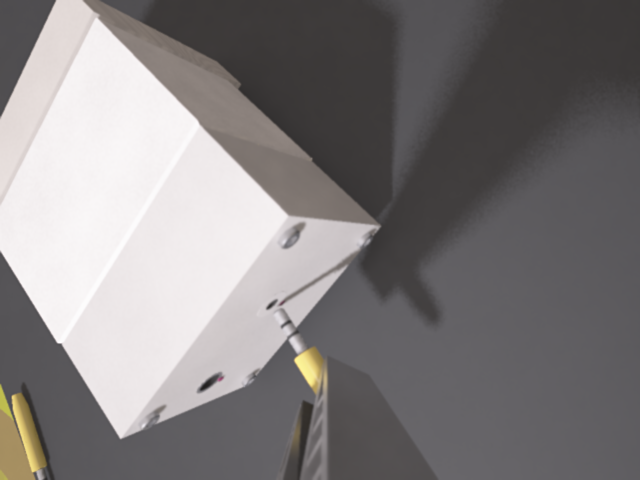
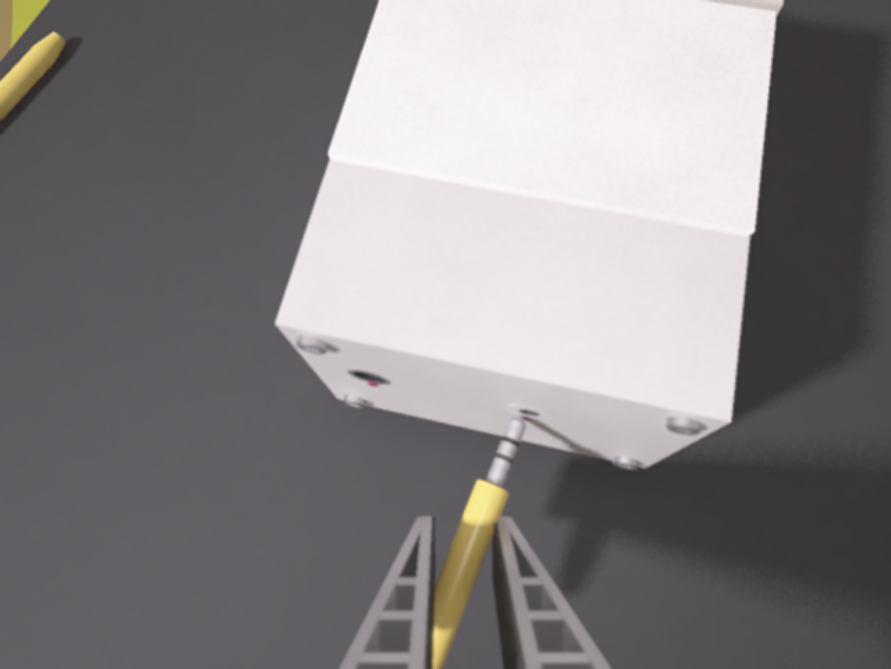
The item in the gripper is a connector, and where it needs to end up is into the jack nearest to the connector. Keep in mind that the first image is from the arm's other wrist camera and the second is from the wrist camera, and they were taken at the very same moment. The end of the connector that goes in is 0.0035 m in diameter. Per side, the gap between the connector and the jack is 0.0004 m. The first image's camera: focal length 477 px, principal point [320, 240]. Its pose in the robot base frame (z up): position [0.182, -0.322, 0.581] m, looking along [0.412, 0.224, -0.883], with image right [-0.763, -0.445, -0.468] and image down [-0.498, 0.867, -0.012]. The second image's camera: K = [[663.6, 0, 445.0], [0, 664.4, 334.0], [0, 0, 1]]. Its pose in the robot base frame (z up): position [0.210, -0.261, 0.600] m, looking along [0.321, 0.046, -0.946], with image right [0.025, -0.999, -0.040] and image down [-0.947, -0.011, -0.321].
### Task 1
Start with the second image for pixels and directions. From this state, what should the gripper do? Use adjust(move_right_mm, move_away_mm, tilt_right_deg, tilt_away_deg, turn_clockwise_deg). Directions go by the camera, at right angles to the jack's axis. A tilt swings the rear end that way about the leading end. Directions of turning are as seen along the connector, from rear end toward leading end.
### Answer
adjust(1.7, -3.0, 10, 0, 0)
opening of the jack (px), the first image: [271, 304]
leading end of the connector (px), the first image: [277, 310]
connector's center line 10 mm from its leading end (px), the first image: [296, 340]
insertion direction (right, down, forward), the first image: [-0.66, -0.67, 0.36]
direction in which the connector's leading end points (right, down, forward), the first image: [-0.55, -0.78, 0.30]
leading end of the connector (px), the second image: [519, 420]
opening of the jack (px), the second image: [529, 412]
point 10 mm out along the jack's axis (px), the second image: [519, 463]
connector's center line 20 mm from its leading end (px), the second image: [481, 516]
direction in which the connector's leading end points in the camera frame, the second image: [0.39, -0.88, 0.28]
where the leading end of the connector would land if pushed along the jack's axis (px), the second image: [520, 414]
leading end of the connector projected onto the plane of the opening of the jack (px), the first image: [274, 307]
